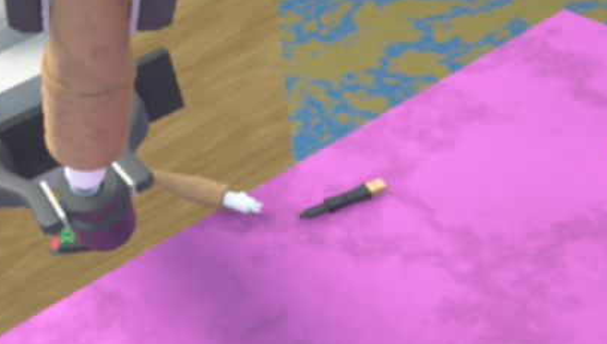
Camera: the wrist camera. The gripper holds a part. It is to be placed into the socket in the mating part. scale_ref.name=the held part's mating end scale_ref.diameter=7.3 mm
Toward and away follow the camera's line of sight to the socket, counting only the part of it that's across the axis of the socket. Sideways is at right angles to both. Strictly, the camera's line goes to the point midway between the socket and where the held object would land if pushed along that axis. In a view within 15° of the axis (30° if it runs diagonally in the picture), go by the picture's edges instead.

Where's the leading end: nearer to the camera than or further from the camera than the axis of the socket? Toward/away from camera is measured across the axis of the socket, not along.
Nearer
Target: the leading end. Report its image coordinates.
(84, 183)
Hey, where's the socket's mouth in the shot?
(87, 182)
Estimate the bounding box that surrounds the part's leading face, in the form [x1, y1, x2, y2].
[70, 170, 99, 197]
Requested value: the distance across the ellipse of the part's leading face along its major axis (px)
29 px
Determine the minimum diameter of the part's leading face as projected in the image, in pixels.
26 px
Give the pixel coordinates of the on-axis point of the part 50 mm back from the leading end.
(88, 65)
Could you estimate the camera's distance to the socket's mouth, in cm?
17.9 cm
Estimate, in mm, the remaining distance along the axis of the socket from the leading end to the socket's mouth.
3.2 mm
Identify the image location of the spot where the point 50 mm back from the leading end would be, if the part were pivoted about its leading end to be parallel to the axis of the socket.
(37, 75)
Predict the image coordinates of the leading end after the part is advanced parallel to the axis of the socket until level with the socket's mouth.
(87, 188)
